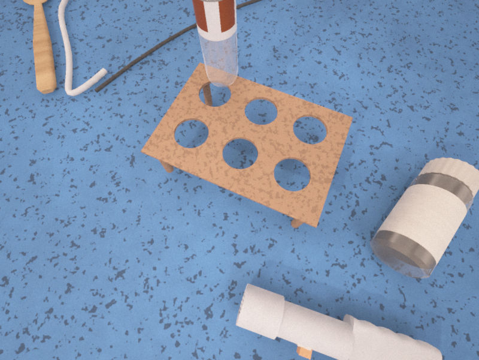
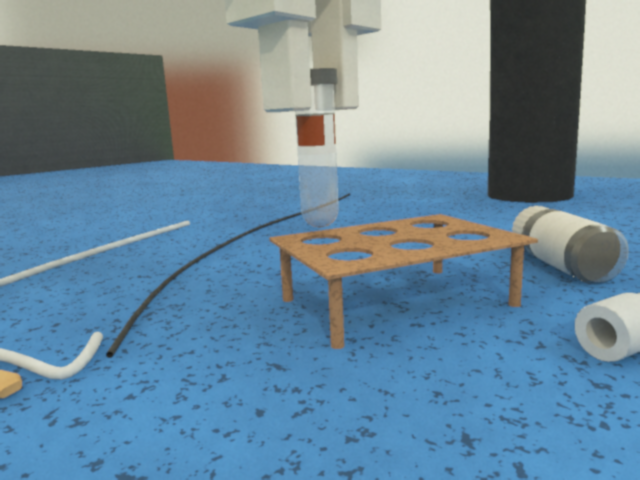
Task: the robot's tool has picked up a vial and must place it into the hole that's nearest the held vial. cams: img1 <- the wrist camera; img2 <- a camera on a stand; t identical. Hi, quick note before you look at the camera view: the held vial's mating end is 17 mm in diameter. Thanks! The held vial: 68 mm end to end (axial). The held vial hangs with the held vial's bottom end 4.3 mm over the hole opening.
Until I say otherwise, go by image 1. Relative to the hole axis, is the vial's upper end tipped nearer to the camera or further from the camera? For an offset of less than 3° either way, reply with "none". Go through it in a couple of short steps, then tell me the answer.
Tip at x=223, y=81
30 mm back along its center line: x=217, y=33
If it were straight, that would be at x=219, y=32
The difference has a component of 0.8 px nearer to the camera
At about 1.61 px/mm, that's 0.8 / 1.61 = 0.5 mm
Its upper end leans asin(0.5 / 30) = 1° that way, so its tip points further from the camera
Answer: none
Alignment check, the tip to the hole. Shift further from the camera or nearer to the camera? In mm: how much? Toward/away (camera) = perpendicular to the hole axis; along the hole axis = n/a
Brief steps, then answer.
Image 1: tip at x=223, y=81, hole at x=214, y=93
Image 2: tip at x=320, y=226, hole at x=321, y=239
Let g be the gap along the axis, d the offset away from image 1's camera, and s the offset to the right in image 1
s ≈ 5.3 mm
In image 1 it looks 5.7 mm out along the axis: 0.65 g + 0.76 d - 0.02 s = 5.7
In image 2 it looks 5.7 mm out along the axis: 0.97 g + 0.14 d + 0.19 s = 5.7
Solving: g = 4.3 mm, d = 4.0 mm
Answer: nearer, 4.0 mm
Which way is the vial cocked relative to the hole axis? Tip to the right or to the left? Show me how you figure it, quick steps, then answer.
Tip at x=223, y=81
30 mm back along its center line: x=217, y=33
If it were straight, that would be at x=219, y=32
The difference has a component of 2.0 px to the left
At about 2.23 px/mm, that's 2.0 / 2.23 = 0.9 mm
Its upper end leans asin(0.9 / 30) = 2° that way, so its tip points to the right
Answer: right
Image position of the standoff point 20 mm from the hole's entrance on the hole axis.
x=211, y=65
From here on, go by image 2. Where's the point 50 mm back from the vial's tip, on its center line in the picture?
x=314, y=113
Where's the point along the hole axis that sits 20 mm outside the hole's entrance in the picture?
x=319, y=194
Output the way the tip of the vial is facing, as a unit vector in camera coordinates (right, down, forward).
[0.05, 0.96, 0.27]
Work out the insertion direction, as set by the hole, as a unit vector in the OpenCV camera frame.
[0.05, 0.97, 0.24]
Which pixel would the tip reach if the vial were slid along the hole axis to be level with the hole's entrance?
x=321, y=235
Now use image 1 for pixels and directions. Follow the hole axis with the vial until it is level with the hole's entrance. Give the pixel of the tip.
x=223, y=87
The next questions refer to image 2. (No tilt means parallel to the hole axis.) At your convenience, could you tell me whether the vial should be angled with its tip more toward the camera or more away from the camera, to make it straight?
Toward
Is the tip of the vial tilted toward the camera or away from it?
away
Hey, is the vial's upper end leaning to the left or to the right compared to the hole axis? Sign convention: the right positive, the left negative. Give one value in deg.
0
